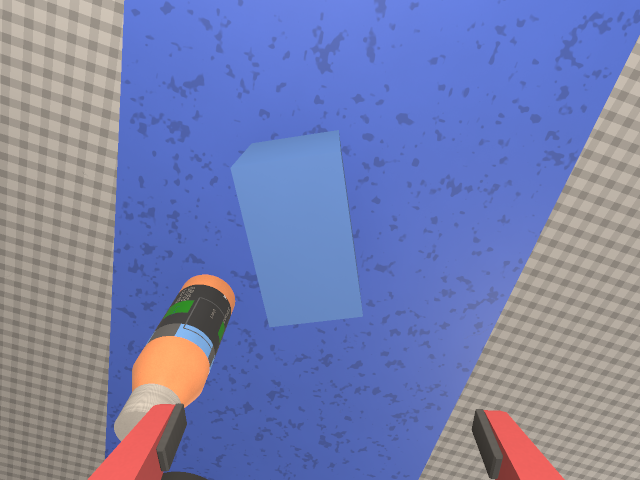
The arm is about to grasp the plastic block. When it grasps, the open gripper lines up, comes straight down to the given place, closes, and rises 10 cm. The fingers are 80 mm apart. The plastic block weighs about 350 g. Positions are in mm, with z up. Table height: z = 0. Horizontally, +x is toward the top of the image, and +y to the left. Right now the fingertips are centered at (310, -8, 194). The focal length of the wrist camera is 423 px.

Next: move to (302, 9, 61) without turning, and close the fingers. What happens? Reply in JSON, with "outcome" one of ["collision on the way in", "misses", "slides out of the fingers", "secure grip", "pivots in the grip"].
{"outcome": "secure grip"}

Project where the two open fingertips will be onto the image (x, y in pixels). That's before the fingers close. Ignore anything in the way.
(231, 243) and (370, 245)

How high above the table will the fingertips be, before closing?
61 mm

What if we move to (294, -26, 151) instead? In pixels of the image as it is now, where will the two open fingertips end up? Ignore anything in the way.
(273, 359) and (482, 362)

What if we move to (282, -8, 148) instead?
(230, 378) and (427, 381)

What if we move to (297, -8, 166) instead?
(215, 380) and (443, 384)

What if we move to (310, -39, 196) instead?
(297, 421) and (592, 427)
